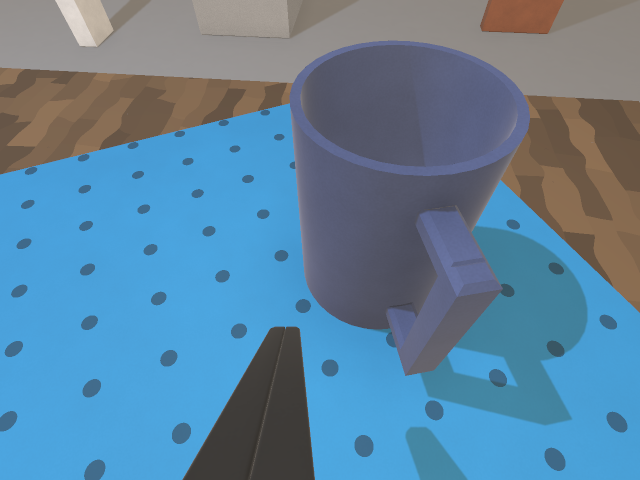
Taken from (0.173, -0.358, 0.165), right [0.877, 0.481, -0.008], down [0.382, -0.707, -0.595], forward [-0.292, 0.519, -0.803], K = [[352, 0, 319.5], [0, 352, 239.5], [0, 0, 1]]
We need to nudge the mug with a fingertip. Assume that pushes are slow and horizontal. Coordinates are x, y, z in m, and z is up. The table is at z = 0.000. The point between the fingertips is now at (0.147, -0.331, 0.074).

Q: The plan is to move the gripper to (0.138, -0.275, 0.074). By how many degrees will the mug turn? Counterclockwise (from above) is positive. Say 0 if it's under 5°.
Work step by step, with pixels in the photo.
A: The push goes from (285, 333) to (347, 190).
In the photo, it goes mostly up.
The center of mass is at (386, 222). Projected to the push's height, it's at (397, 172).
The push's line passes left of the center of mass.
Pushing up, left of the center of mass, turns it clockwise.
Answer: -11

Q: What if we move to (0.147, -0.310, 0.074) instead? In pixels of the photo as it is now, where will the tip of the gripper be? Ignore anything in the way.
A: (322, 275)

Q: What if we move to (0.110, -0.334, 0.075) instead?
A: (172, 281)

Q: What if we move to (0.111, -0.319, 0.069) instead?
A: (212, 258)

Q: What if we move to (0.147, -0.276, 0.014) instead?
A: (356, 285)

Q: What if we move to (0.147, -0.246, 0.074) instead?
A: (400, 151)

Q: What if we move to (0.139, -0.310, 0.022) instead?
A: (305, 329)

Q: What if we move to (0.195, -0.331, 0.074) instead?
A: (463, 430)

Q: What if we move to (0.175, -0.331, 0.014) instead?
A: (361, 427)
